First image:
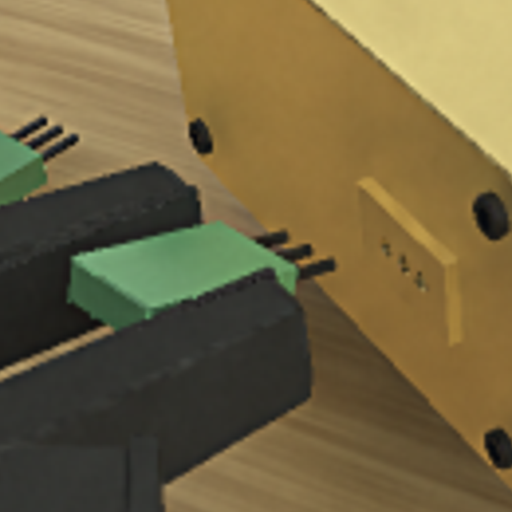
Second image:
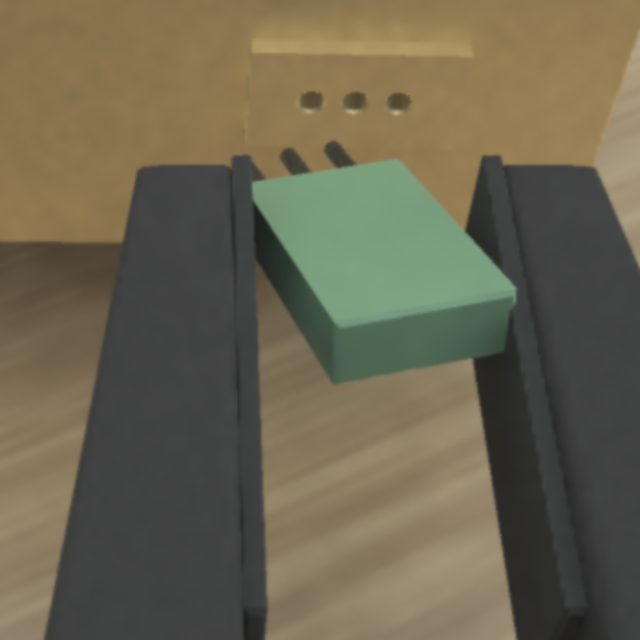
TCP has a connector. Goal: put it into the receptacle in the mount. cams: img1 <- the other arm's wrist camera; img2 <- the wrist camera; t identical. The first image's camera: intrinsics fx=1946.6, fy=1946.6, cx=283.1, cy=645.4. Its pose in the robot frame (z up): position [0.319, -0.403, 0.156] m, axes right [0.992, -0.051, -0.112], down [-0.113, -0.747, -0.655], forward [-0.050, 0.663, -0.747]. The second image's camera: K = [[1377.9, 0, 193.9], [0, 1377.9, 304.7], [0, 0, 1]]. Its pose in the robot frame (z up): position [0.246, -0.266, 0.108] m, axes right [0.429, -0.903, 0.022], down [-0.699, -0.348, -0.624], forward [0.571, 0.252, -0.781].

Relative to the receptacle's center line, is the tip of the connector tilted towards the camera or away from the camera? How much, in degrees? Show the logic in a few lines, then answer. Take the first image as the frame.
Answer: If it were straight, the connector would be seen about 71° from end-on
It's seen about 47° from end-on
Its rear end leans 71 - 47 = 24° towards the camera, so its tip points away from the camera
Final answer: away, 24°

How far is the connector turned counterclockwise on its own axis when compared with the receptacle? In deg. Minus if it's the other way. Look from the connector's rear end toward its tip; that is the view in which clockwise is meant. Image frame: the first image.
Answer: +1

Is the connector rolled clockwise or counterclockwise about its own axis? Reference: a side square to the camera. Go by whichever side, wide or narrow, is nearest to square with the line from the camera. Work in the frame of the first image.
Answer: clockwise

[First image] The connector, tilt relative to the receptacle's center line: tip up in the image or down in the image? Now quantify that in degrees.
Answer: down, 6°

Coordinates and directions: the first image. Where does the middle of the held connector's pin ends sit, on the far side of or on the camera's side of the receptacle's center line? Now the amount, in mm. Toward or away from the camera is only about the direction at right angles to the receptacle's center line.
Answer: far side, 3.4 mm
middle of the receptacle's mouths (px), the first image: (402, 263)
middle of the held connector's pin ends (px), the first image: (308, 250)
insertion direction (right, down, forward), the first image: [0.87, -0.42, 0.24]
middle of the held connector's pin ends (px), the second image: (288, 156)
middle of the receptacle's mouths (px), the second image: (355, 103)
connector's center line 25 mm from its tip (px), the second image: (416, 326)
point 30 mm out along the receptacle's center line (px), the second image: (388, 415)
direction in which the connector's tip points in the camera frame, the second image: [-0.25, -0.50, 0.83]
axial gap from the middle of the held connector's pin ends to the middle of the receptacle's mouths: 7.6 mm
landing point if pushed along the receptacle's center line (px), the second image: (284, 87)
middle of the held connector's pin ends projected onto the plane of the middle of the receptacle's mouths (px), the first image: (372, 222)
